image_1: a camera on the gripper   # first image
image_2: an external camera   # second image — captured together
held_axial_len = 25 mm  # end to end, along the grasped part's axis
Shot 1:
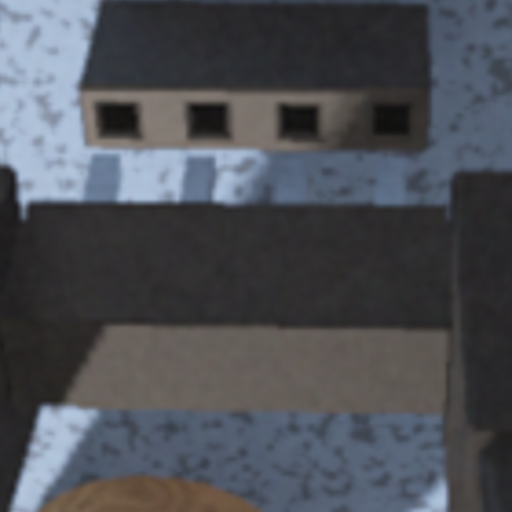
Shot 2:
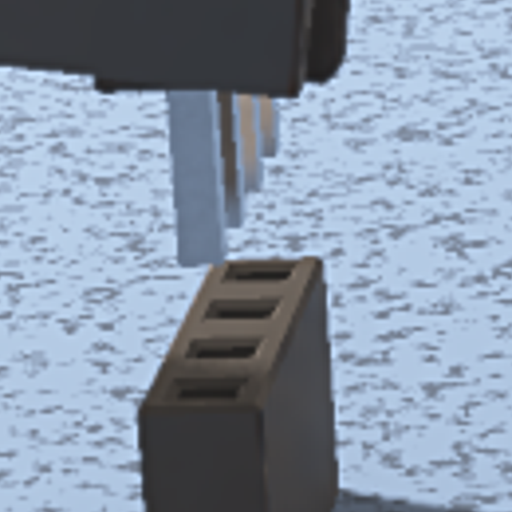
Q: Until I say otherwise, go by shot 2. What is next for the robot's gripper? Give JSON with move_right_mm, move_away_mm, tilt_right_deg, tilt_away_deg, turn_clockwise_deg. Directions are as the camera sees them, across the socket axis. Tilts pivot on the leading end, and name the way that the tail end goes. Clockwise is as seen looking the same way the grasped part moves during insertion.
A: {"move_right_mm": -0.4, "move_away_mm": 0.0, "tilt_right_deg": 0, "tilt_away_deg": 0, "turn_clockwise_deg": 0}
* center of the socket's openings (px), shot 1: (254, 121)
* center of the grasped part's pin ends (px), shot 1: (248, 166)
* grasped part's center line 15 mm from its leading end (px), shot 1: (235, 281)
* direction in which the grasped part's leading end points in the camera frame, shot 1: [0.03, -0.63, 0.77]
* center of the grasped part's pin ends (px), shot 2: (231, 204)
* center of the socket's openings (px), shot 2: (234, 327)
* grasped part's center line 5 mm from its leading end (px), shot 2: (225, 118)
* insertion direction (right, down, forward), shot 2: [0.06, 0.97, 0.24]
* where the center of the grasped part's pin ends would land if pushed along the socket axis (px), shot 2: (240, 327)
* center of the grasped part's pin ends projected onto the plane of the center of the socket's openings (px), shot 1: (253, 118)

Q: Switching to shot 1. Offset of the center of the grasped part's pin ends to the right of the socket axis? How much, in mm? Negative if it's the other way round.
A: 0
